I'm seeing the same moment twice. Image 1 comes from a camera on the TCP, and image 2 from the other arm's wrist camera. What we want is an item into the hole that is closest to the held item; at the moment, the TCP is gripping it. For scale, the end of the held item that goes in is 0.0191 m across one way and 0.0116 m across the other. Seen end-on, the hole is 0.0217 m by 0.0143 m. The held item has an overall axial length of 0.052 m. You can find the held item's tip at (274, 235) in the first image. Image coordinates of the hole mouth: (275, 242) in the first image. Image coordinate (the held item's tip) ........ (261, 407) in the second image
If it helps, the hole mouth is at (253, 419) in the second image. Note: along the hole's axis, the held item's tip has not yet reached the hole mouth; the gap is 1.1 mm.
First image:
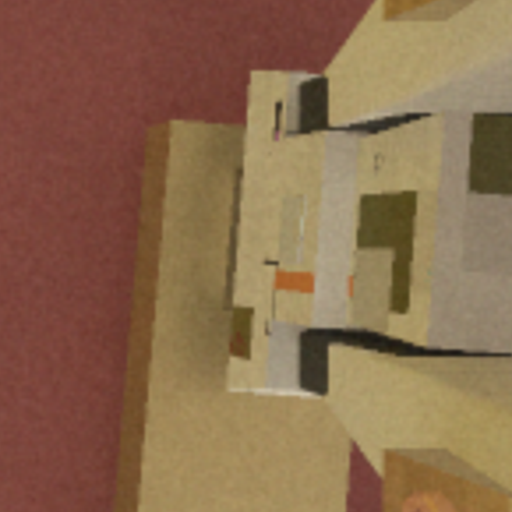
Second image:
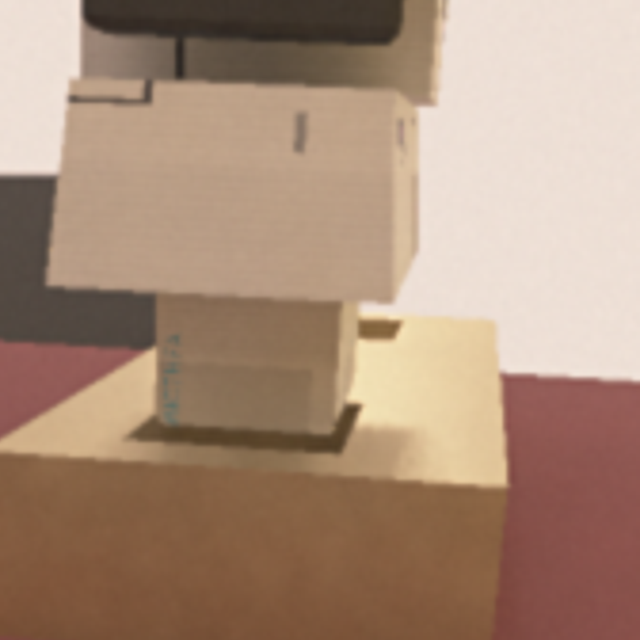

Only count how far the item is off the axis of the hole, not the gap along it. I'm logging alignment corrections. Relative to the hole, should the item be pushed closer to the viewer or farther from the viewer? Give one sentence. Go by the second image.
It should be pushed farther from the viewer.
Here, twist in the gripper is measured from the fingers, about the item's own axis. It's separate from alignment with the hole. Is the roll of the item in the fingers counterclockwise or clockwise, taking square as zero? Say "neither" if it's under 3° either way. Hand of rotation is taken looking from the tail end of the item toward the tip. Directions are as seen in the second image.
clockwise
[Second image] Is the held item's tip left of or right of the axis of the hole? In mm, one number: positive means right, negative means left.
1
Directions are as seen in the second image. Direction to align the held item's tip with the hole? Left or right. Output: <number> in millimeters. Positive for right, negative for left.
-1
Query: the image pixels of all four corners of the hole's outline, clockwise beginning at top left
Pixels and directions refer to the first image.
(235, 167), (327, 175), (315, 316), (223, 308)
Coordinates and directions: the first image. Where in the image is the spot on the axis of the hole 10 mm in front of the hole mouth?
(306, 242)
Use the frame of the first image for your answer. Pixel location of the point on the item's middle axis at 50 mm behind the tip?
(491, 234)
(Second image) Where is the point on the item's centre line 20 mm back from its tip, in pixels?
(275, 96)
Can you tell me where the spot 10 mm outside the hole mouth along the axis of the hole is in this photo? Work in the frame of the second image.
(259, 272)
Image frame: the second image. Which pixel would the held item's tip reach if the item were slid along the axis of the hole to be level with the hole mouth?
(261, 422)
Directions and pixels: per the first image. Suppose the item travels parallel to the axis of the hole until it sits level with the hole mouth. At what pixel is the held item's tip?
(271, 235)
